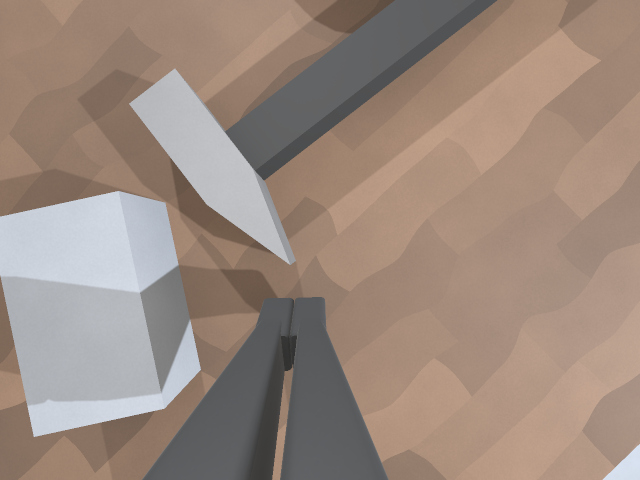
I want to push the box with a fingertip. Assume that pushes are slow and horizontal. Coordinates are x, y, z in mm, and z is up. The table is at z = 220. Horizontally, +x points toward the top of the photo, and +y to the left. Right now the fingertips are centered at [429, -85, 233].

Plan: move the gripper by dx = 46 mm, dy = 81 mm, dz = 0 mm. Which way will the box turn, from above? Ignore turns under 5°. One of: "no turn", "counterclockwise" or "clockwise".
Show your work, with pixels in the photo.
The push goes from [295, 314] to [81, 193].
In the photo, it goes mostly left.
The center of mass is at [108, 304].
The push's line passes above the center of mass.
Pushing left, above the center of mass, turns it counterclockwise.
Answer: counterclockwise
